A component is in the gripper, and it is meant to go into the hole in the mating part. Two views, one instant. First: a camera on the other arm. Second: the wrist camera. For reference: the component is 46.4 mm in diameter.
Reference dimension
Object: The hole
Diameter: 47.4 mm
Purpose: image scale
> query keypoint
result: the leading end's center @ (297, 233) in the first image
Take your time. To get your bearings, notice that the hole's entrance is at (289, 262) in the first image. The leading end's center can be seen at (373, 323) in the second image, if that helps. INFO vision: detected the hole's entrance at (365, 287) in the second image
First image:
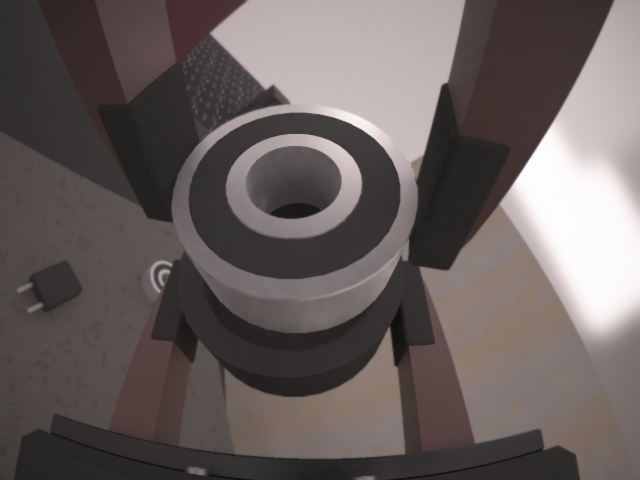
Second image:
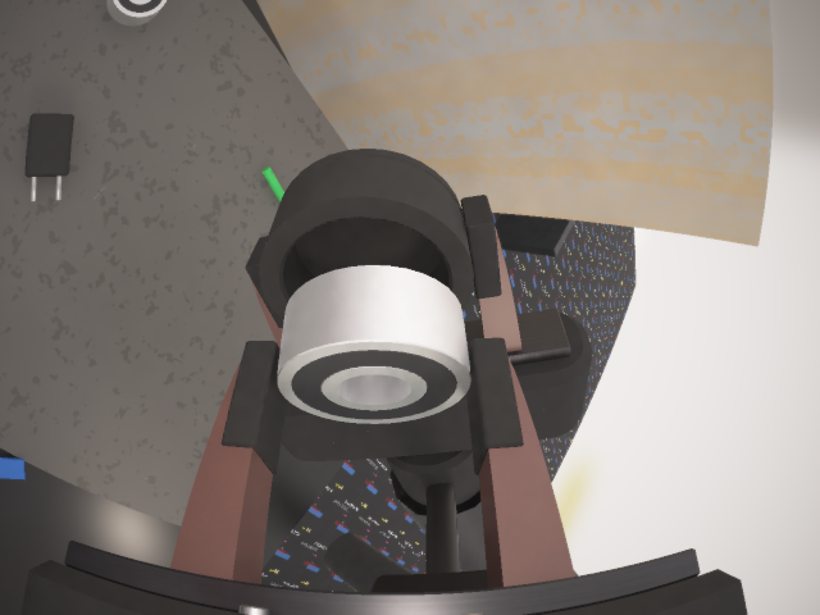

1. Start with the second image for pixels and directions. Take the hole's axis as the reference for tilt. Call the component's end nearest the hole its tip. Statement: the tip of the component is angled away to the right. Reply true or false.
false
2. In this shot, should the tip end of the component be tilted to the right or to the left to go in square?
It should be tilted to the right.
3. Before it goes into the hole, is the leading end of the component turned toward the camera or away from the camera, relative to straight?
toward
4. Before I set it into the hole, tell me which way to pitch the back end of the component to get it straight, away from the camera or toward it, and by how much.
Toward the camera by 6°
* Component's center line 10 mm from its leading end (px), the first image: (295, 208)
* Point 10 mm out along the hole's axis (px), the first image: (286, 239)
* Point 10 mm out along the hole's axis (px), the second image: (363, 314)
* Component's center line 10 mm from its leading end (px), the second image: (373, 357)
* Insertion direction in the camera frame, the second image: [-0.02, -0.73, 0.68]
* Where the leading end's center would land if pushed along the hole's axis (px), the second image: (375, 287)
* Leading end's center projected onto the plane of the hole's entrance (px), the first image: (299, 264)
